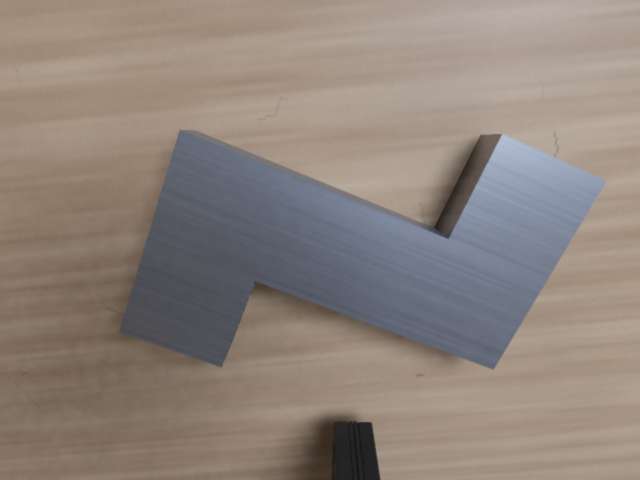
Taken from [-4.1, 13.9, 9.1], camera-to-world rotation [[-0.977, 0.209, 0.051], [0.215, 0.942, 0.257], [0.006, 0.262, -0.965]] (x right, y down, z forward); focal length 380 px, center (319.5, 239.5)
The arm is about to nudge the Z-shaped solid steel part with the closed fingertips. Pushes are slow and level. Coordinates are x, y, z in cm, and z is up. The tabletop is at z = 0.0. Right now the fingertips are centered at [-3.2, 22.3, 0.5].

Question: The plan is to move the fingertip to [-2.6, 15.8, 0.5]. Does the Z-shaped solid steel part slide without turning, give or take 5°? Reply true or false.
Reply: false

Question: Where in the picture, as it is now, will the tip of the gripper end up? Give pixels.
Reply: [270, 232]

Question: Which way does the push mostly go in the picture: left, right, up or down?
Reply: up
